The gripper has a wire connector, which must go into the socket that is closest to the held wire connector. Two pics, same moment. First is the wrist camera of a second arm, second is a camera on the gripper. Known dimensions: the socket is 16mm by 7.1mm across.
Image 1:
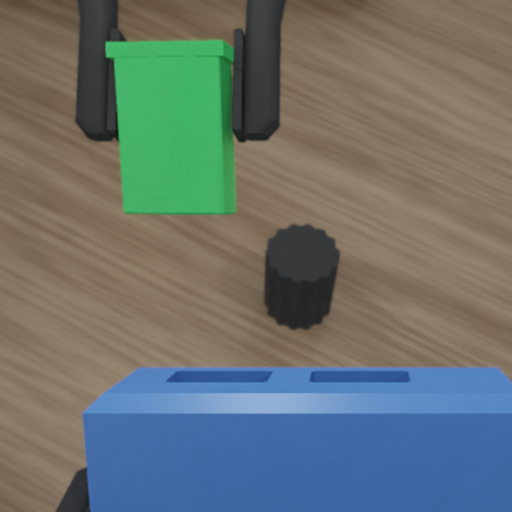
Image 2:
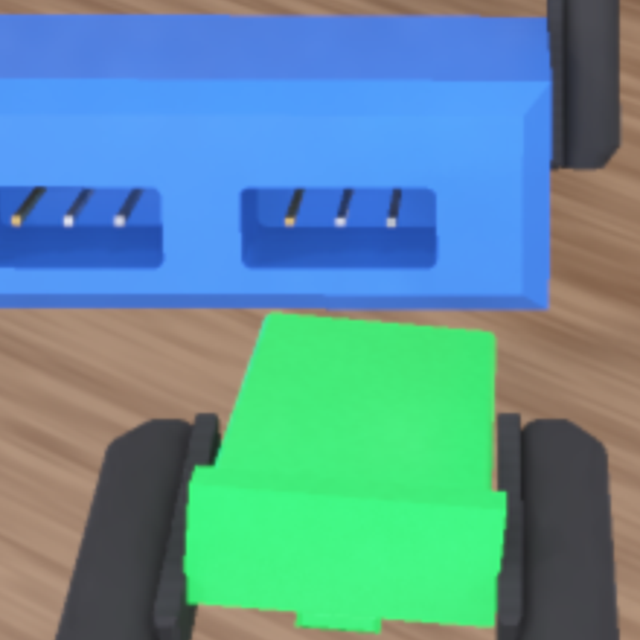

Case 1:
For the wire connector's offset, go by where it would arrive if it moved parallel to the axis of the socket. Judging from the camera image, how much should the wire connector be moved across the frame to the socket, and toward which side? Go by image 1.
4.8 mm toward the right

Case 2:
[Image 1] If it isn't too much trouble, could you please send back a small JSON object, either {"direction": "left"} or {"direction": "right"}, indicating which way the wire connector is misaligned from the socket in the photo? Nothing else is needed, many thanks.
{"direction": "left"}
